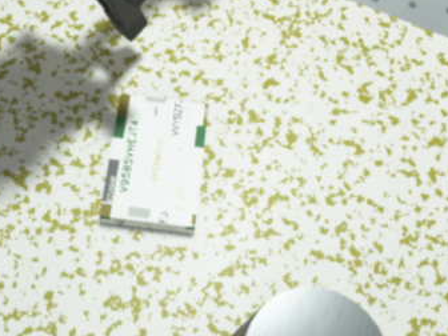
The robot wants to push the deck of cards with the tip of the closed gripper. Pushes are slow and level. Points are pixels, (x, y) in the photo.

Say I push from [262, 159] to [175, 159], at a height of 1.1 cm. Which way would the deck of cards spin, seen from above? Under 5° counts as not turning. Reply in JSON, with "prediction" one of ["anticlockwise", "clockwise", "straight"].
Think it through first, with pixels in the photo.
In the photo, it goes mostly left.
The center of mass is at [156, 161].
The push's line passes through the center of mass.
Pushing left, through the center of mass, slides it with almost no turn.
Answer: {"prediction": "straight"}
